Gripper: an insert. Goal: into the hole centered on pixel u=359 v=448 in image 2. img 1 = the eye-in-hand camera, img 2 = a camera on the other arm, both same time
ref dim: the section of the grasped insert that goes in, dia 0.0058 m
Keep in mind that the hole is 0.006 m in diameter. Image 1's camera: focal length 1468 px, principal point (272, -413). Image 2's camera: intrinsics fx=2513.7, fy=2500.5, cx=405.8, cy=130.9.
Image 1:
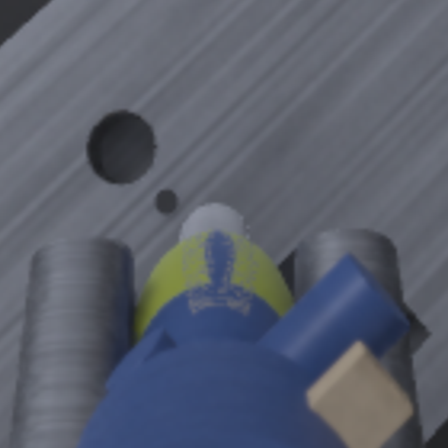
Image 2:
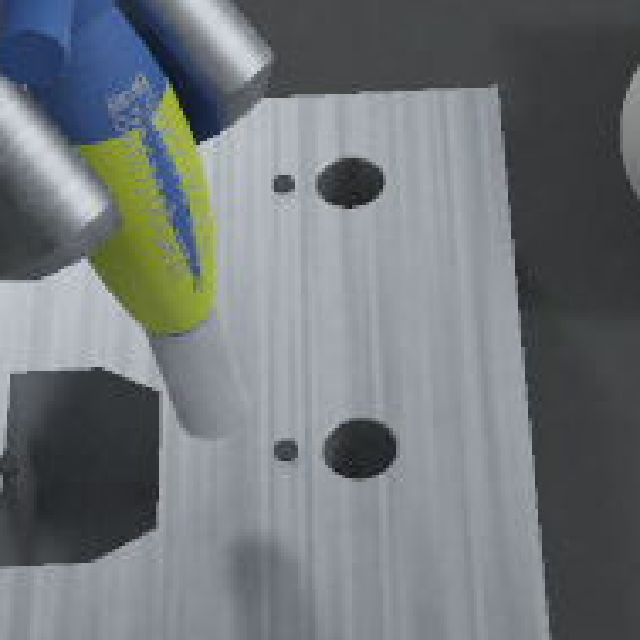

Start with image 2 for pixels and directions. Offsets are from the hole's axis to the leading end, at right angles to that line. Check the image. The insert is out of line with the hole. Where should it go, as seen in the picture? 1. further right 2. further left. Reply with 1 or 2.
1
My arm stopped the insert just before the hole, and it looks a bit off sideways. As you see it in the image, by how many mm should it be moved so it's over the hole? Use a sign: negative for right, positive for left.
-11.2 mm
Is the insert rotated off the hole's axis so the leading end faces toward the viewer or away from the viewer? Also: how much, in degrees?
6.7° toward
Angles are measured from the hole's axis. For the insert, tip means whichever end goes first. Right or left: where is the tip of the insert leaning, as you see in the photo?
right
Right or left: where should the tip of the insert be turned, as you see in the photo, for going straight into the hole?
left
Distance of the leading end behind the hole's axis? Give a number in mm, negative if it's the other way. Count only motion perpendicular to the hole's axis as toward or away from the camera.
-0.5
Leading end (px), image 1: (214, 240)
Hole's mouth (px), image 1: (122, 147)
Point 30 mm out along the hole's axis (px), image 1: (84, 134)
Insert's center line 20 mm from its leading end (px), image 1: (215, 308)
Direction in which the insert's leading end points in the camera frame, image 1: [-0.04, 0.20, 0.98]
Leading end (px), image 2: (215, 413)
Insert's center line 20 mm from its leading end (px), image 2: (148, 233)
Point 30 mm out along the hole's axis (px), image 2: (341, 204)
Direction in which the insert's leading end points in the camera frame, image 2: [0.20, 0.74, 0.64]
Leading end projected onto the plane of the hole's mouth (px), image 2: (223, 468)
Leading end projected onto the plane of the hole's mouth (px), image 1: (217, 237)
